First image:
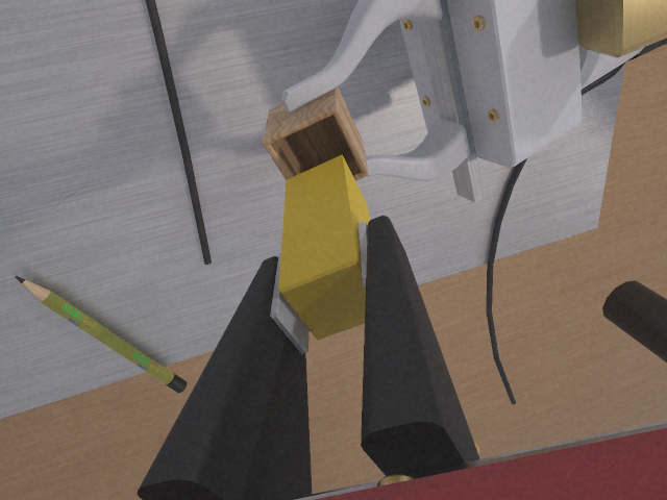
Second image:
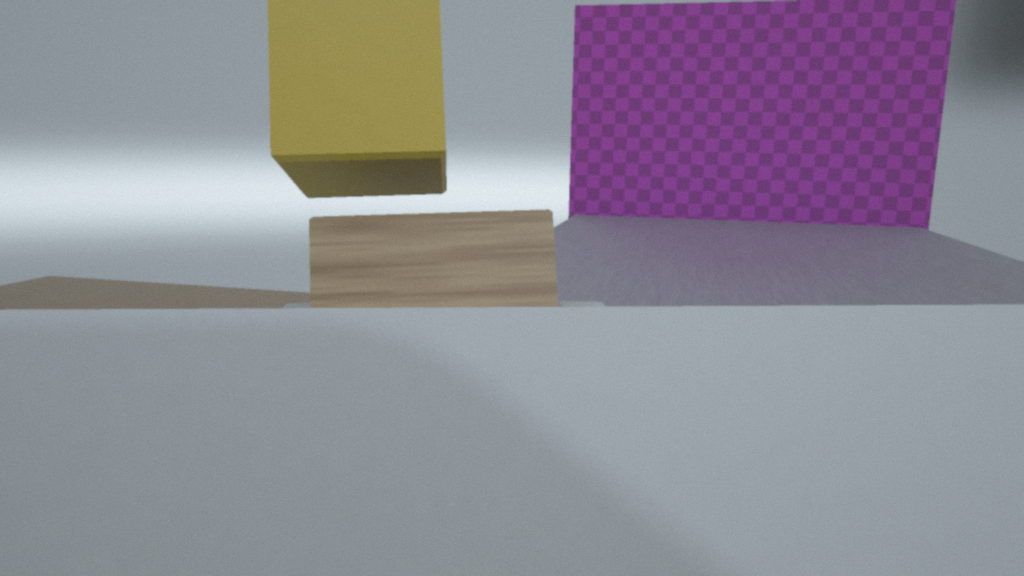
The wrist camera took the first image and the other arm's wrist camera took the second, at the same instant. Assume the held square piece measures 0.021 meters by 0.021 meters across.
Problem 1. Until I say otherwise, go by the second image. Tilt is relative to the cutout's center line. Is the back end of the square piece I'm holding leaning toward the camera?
Yes.

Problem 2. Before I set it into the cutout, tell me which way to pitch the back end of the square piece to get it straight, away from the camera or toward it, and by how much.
Away from the camera by 1.6°
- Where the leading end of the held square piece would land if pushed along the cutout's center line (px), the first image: (327, 179)

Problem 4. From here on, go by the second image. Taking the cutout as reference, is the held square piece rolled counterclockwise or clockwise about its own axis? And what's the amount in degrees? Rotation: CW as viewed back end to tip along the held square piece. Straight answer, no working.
0.0 deg
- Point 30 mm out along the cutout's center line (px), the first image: (316, 206)
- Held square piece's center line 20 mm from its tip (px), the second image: (364, 37)
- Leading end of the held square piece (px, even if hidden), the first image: (327, 190)
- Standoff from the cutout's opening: 8 mm
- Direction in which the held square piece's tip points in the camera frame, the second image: [0.05, 0.99, -0.10]
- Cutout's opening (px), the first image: (316, 159)
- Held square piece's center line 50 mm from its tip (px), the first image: (334, 289)
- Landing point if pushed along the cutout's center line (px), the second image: (370, 238)
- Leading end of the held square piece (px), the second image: (368, 179)
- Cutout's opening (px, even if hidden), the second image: (434, 236)
